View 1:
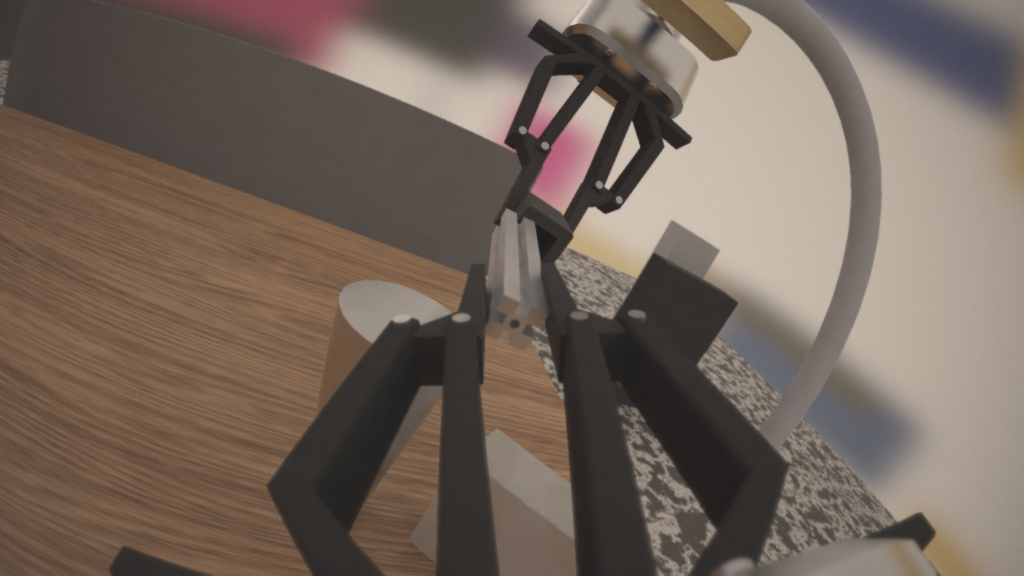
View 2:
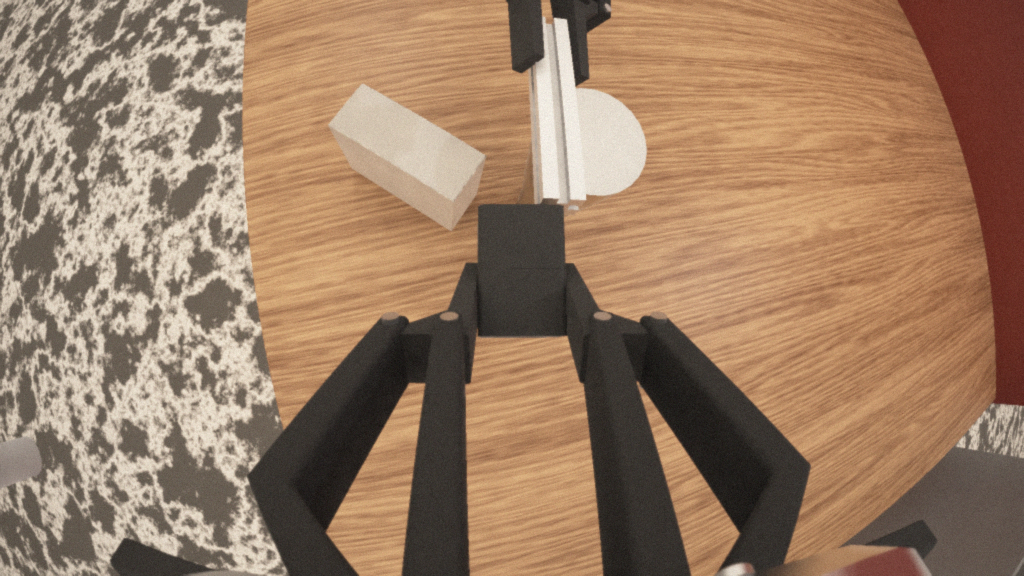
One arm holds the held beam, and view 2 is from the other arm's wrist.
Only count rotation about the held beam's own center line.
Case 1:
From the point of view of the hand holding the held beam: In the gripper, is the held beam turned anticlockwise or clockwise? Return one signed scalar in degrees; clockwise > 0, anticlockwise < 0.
27
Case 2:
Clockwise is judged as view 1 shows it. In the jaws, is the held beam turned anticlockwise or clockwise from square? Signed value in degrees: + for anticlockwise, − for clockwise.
-27
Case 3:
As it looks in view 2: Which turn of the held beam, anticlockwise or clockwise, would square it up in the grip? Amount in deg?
clockwise, 27 deg
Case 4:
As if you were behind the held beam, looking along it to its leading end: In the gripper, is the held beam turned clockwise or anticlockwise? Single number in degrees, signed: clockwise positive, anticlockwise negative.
27
